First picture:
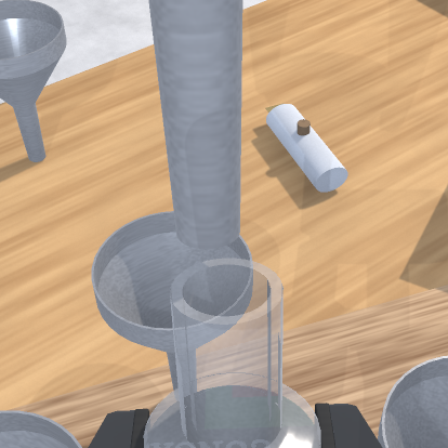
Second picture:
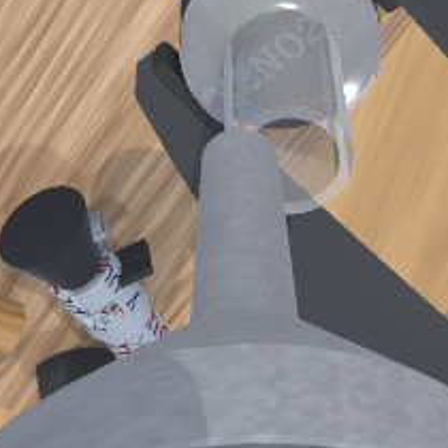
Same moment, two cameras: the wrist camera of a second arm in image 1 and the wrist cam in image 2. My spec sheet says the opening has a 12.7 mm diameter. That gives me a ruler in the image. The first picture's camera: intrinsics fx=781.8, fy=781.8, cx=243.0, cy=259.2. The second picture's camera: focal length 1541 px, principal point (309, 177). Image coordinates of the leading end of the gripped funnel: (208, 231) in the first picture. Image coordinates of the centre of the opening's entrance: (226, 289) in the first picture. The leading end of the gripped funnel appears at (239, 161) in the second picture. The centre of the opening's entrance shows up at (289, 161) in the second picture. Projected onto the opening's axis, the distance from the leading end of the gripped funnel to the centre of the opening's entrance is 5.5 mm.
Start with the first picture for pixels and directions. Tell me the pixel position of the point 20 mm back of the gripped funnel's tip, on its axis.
(201, 103)
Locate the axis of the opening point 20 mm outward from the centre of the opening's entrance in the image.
(221, 163)
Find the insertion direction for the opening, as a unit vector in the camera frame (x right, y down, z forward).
[0.02, 0.83, 0.55]
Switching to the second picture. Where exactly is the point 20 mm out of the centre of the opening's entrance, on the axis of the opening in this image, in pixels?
(296, 253)
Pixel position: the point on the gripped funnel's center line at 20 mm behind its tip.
(242, 257)
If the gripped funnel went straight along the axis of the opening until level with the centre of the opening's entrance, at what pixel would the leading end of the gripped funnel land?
(239, 137)
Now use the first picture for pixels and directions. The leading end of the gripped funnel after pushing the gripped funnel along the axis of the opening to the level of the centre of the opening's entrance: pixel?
(209, 263)
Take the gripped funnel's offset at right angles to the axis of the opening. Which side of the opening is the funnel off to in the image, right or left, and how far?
Left, 2.3 mm
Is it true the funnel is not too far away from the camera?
No
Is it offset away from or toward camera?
Away
